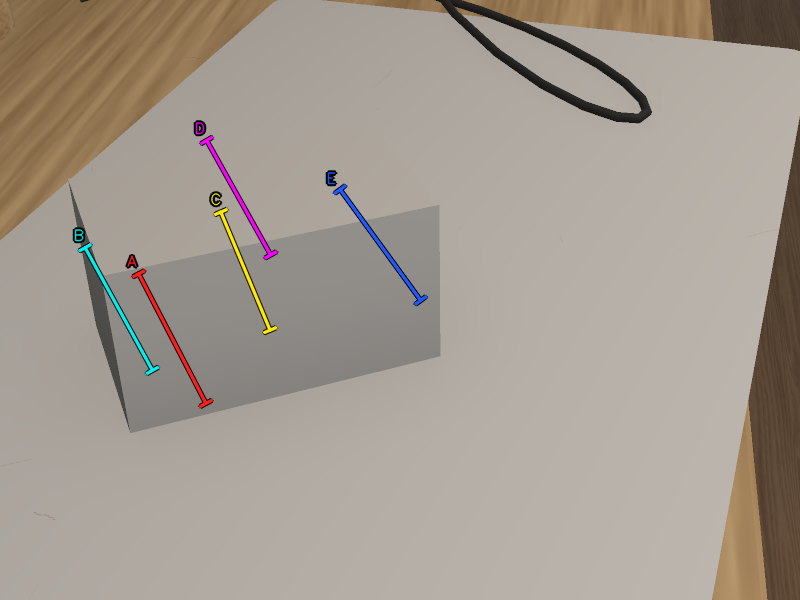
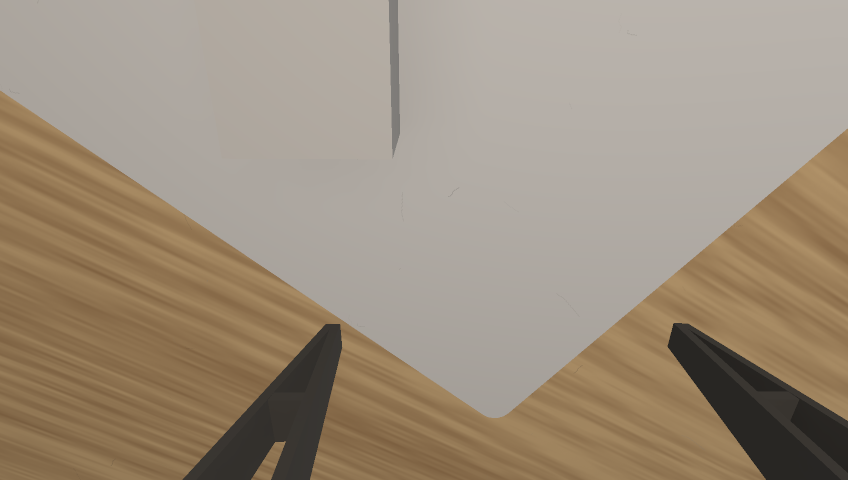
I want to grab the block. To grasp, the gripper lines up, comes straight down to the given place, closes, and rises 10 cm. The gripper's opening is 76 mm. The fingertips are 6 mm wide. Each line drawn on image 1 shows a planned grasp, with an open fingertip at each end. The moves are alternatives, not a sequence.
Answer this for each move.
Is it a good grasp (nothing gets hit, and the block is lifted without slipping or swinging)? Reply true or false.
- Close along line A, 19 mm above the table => false
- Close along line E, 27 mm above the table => true
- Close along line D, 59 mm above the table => false
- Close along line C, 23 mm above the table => false
